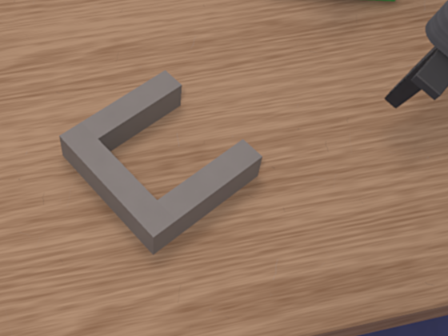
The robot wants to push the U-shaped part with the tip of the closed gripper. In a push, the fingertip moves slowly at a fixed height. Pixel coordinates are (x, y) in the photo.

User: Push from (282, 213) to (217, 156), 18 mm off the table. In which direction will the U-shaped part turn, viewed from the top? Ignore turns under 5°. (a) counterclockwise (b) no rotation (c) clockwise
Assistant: a
